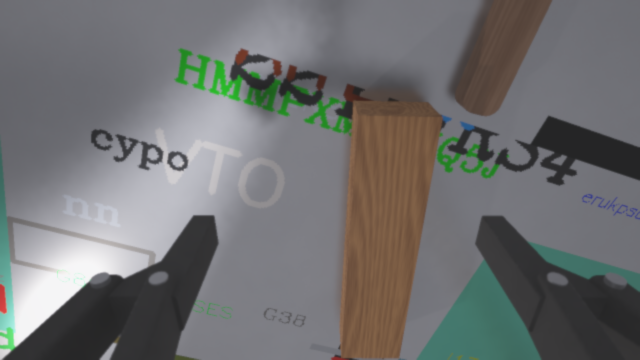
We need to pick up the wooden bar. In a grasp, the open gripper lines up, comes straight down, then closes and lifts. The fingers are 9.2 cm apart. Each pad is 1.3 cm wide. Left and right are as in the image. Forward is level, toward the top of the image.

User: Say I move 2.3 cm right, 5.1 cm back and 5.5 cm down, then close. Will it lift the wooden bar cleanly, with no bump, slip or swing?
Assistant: Yes.

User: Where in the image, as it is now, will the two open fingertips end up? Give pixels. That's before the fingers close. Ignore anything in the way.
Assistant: [296, 249] and [463, 249]
